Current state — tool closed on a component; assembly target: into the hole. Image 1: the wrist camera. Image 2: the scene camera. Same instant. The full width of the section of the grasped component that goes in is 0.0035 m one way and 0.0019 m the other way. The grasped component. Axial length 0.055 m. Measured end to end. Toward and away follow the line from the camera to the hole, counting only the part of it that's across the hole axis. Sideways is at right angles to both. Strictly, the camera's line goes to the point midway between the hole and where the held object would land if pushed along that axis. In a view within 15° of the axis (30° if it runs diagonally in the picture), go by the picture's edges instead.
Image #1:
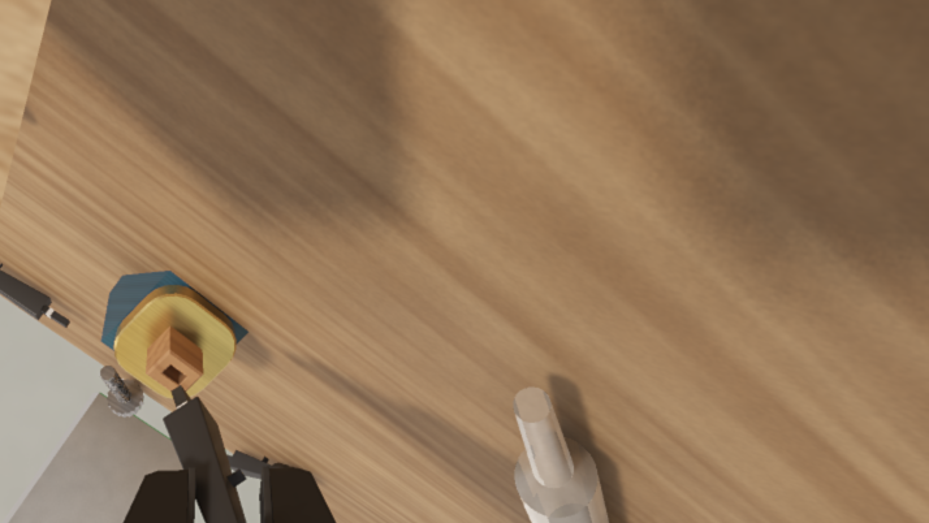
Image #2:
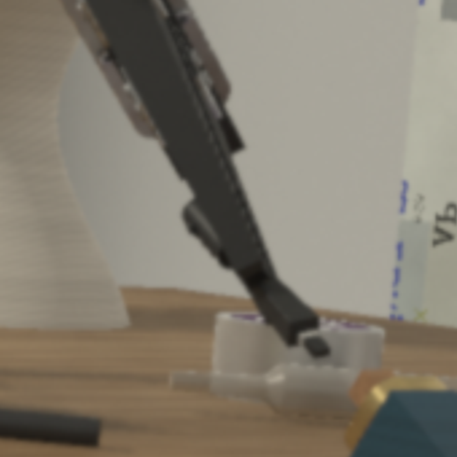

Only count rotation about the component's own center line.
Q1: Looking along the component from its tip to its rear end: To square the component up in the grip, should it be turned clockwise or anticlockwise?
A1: anticlockwise

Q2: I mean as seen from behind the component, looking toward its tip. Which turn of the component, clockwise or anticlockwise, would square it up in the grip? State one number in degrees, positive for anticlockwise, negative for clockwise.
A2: -32

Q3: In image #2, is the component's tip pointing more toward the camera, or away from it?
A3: toward
